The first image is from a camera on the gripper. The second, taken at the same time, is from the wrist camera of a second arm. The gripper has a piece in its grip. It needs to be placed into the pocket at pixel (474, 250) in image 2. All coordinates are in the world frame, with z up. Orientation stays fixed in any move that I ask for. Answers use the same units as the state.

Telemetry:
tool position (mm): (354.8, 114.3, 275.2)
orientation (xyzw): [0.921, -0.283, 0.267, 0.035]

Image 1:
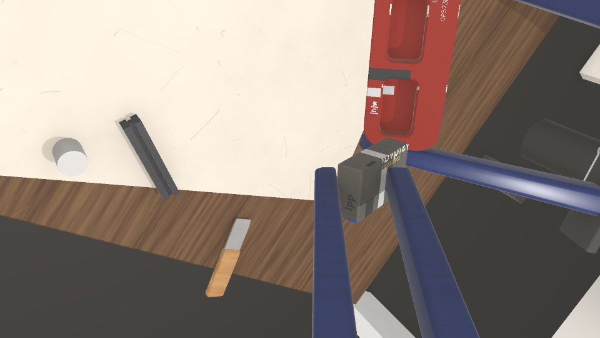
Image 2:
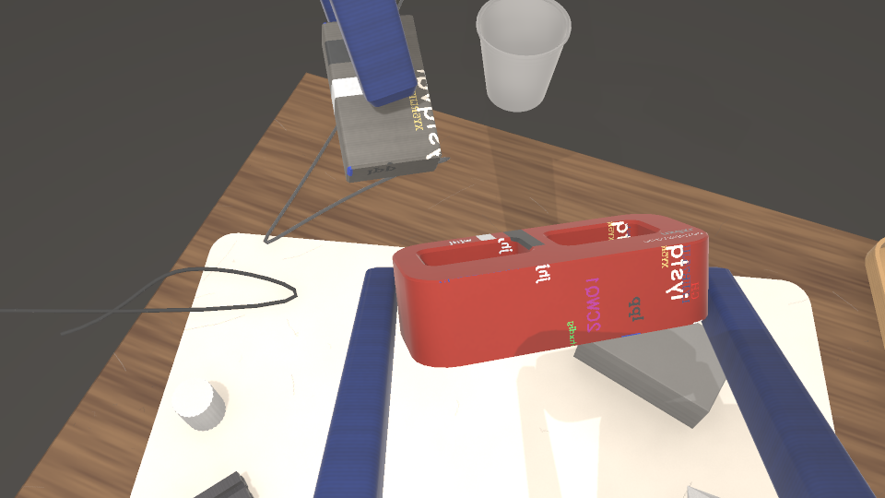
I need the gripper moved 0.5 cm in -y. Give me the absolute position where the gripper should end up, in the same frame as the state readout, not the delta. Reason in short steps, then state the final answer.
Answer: Now at (354.8, 114.3, 275.2)
Move by (0.0, -5.0, 0.0)
x: 354.8 + 0.0 = 354.8
y: 114.3 - 5.0 = 109.3
z: 275.2 + 0.0 = 275.2
So: (354.8, 109.3, 275.2)
